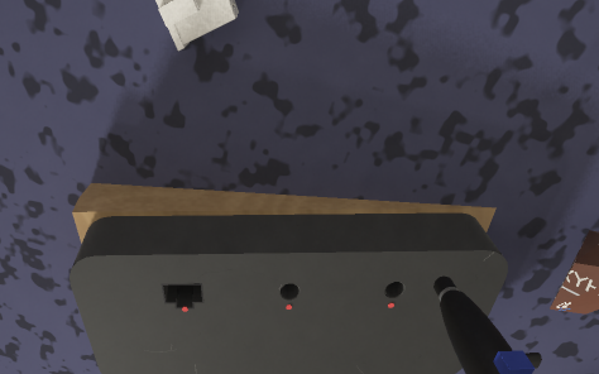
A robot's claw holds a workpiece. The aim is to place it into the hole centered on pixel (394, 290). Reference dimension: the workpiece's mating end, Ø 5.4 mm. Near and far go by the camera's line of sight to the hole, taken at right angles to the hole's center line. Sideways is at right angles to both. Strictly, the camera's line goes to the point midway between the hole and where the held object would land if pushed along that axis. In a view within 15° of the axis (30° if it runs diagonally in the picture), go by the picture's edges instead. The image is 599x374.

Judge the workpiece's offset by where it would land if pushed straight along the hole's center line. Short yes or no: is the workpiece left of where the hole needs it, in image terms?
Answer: No

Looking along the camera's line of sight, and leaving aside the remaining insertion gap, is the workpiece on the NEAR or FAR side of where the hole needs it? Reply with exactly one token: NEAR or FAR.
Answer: NEAR

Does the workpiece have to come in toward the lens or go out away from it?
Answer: out

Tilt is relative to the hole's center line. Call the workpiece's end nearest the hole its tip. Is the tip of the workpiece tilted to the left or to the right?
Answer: The tip is tilted to the left.
